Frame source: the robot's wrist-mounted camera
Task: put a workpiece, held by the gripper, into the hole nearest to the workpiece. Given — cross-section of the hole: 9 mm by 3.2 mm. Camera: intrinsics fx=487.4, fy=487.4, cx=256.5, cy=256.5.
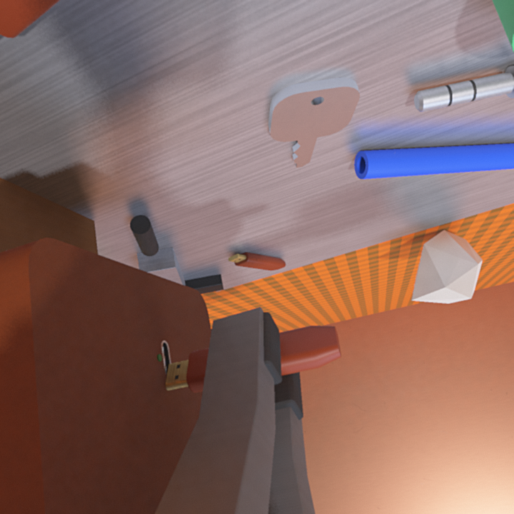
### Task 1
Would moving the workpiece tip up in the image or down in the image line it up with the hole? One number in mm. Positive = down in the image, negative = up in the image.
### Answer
-5.1
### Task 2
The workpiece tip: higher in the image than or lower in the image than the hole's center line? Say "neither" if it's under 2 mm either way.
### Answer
lower
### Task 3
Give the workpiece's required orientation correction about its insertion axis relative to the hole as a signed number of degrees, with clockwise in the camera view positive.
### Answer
-37°
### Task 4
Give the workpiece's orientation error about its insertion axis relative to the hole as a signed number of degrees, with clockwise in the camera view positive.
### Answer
37°
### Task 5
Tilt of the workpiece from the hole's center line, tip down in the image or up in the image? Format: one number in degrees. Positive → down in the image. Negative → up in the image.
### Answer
-1
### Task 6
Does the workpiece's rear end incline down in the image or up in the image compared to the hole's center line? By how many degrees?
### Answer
1 deg down
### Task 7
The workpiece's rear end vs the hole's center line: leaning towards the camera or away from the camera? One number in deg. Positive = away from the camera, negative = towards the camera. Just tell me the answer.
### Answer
3
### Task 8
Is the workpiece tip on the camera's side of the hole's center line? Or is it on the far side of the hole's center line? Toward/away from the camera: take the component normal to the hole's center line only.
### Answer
camera's side
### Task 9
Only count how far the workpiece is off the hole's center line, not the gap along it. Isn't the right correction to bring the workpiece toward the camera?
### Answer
No
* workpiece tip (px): (168, 376)
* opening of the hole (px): (166, 358)
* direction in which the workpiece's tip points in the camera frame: [-0.95, 0.24, 0.20]
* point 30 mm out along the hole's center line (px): (267, 333)
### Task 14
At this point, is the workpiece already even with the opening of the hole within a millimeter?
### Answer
yes
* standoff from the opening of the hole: 0.2 mm
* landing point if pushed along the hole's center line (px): (167, 377)
